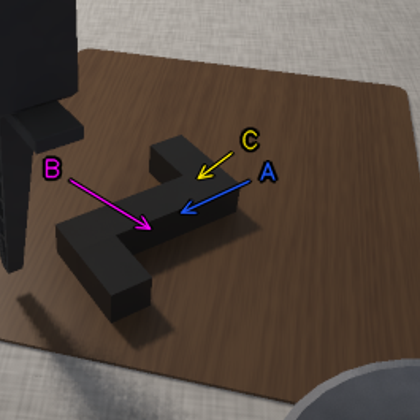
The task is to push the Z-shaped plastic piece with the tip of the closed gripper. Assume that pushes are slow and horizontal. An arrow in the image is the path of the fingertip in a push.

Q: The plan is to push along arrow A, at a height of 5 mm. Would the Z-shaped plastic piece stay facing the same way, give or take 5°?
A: Yes.
